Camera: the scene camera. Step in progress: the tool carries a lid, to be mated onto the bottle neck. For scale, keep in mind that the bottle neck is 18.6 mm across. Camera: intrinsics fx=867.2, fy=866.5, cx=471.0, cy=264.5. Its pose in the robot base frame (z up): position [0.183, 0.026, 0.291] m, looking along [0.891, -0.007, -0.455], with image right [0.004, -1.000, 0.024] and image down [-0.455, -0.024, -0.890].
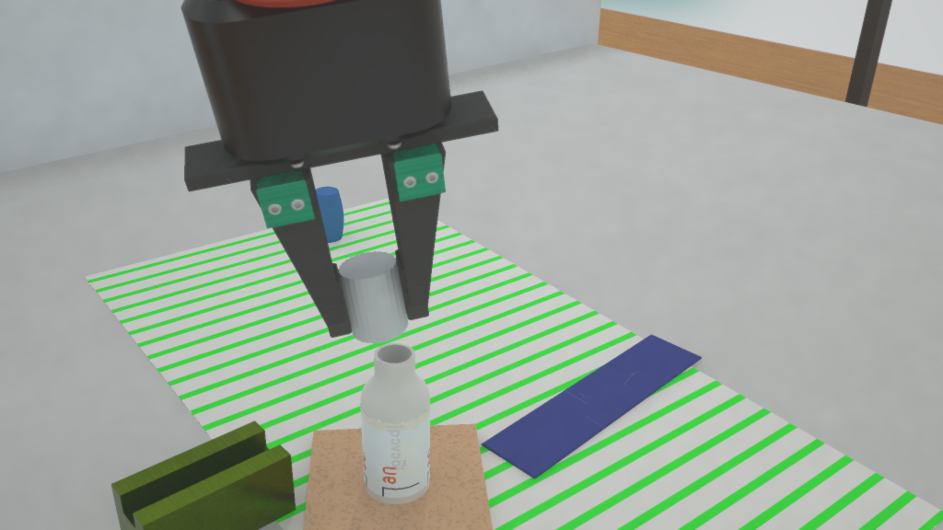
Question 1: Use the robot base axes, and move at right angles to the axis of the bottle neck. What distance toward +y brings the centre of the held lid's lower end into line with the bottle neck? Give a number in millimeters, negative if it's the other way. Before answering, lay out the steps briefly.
Move to the right ≈ 5.9 mm, along [0.10, -0.99, 0.00]
Move away from the viewer ≈ 8.6 mm, along [0.99, 0.10, 0.00]
y: 5.9 × -0.99 + 8.6 × 0.1 = -5.0 mm
Answer: -5.0

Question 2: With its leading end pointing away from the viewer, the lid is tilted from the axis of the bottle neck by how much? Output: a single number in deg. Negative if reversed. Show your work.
If it were straight, the lid would be seen about 59° from end-on
It's seen about 59° from end-on
Its rear end leans 59 - 59 = 0°
Answer: 0

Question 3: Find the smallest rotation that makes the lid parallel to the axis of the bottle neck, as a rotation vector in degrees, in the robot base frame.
[9, 1, 0]

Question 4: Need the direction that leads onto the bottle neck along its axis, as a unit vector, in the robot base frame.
[0.00, 0.00, -1.00]

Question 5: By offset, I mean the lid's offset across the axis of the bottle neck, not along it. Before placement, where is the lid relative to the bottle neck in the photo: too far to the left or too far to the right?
It's too far to the left.

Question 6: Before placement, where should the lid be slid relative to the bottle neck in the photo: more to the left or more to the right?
It should be slid more to the right.

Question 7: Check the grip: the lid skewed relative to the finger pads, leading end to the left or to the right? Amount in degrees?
0°

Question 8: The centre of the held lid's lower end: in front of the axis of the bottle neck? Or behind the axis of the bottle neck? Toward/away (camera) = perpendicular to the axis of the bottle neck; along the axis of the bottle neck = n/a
in front

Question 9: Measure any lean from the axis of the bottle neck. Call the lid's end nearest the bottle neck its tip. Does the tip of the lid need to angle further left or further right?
Further left

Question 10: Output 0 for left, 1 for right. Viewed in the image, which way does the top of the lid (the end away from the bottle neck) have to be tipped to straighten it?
1

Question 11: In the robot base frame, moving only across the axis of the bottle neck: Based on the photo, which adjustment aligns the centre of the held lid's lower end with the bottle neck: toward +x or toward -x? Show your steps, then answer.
Move to the right ≈ 5.9 mm, along [0.10, -0.99, 0.00]
Move away from the viewer ≈ 8.6 mm, along [0.99, 0.10, 0.00]
x: 5.9 × 0.1 + 8.6 × 0.99 = 9.1 mm
Answer: +x

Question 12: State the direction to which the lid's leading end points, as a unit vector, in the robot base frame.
[0.02, -0.15, -0.99]
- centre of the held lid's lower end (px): (380, 327)
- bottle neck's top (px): (394, 353)
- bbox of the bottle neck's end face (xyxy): [373, 342, 415, 365]
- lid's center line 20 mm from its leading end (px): (372, 287)
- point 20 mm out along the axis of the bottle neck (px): (393, 315)
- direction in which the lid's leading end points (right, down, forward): [0.13, 0.88, 0.47]
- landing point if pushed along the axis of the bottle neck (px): (381, 364)
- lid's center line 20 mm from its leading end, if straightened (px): (379, 286)
